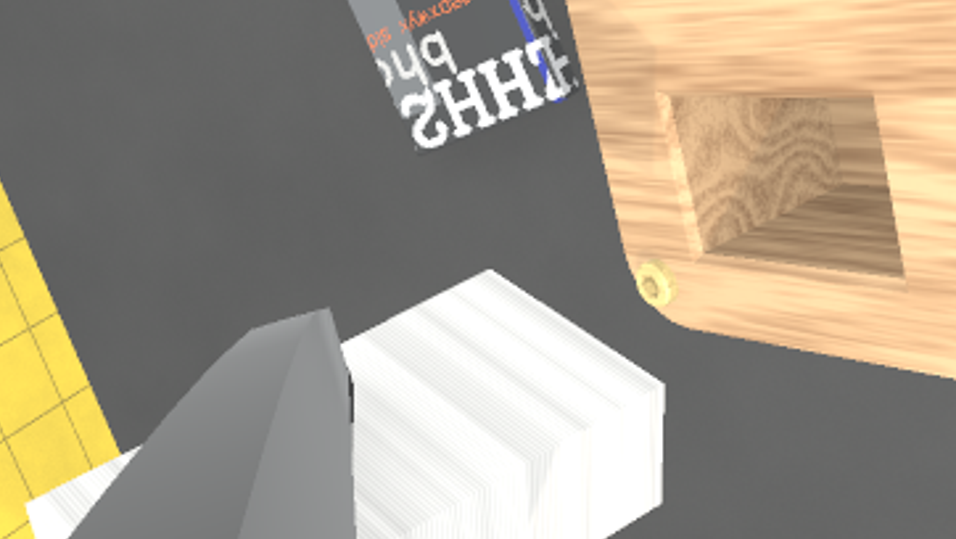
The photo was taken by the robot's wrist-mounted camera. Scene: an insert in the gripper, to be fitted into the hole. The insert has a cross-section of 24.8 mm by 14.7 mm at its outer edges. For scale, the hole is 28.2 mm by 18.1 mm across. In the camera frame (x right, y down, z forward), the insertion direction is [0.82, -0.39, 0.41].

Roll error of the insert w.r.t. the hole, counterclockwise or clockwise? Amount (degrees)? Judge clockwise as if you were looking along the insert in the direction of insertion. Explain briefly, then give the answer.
Across its tip, its midline runs from [492, 327] to [662, 445]
Matched to the hole, that would run from [499, 364] to [657, 404]
So it's rolled about 21° clockwise
So: Clockwise, 21°
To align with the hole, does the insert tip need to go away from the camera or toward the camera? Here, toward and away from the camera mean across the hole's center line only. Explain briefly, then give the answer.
Tip at [573, 383], hole at [773, 185]
Gap along the axis ≈ 27.6 mm
Pushed straight in, it lands at [773, 279]
Its miss has a component of 43.1 px away from the camera
Scale that way ≈ 6.4 px/mm
Offset = 43.1 / 6.4 = 6.7 mm
So: Toward
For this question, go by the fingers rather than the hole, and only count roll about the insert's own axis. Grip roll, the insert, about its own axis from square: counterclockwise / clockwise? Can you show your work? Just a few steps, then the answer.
Across its tip, its midline runs from [492, 327] to [662, 445]
Square in the fingers, that would run from [499, 364] to [657, 404]
So it's rolled about 21° clockwise
So: Clockwise
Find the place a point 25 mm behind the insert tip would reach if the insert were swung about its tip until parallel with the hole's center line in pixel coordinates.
[364, 490]
